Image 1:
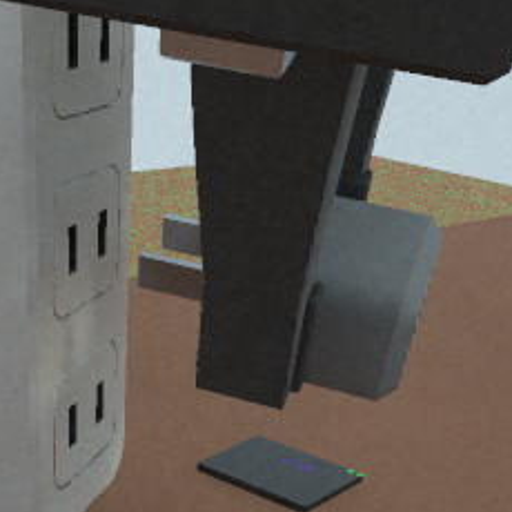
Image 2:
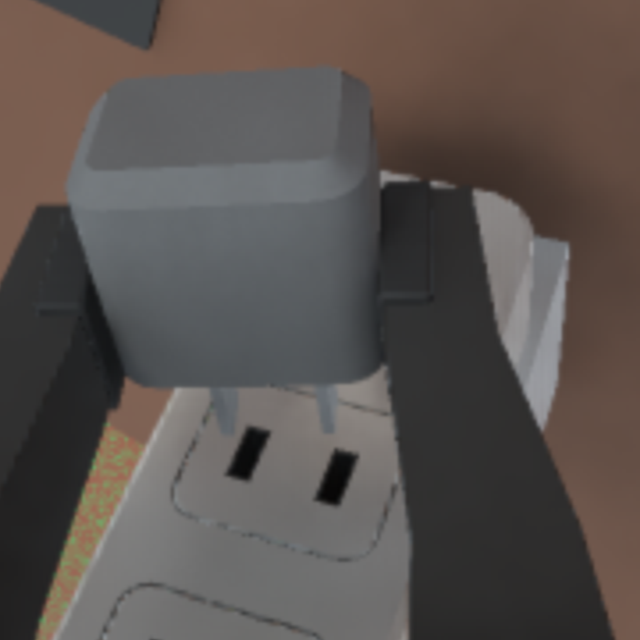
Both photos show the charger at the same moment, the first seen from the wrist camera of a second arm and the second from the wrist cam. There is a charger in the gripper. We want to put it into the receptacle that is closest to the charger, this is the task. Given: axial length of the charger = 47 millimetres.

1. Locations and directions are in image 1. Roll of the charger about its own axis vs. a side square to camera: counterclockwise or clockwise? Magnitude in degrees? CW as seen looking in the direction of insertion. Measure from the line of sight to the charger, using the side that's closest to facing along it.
counterclockwise, 34.3°
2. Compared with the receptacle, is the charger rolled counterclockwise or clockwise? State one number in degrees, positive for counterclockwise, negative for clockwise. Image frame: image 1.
17.3
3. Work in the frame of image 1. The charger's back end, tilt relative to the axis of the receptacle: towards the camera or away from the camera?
away
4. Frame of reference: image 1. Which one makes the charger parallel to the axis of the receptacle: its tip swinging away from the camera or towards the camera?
away
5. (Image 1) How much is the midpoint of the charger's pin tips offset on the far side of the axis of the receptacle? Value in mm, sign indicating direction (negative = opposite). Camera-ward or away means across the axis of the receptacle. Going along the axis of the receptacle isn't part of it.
0
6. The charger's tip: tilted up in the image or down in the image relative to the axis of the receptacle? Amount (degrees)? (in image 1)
up, 5.6°
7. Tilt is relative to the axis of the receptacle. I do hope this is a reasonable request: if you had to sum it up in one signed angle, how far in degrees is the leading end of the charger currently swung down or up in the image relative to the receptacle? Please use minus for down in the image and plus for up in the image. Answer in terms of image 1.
+5.6°
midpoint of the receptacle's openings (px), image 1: (88, 241)
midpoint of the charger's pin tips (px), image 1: (150, 249)
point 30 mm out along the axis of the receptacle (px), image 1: (249, 261)
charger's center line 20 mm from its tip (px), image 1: (261, 274)
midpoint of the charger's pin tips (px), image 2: (280, 417)
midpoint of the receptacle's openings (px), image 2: (292, 465)
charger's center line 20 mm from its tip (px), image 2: (256, 306)
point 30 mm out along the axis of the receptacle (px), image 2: (260, 335)
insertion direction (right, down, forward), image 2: [0.06, 0.68, 0.73]
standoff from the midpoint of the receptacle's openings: 12 mm
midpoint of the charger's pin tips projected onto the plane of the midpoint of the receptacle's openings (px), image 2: (292, 465)
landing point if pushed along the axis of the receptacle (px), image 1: (88, 241)
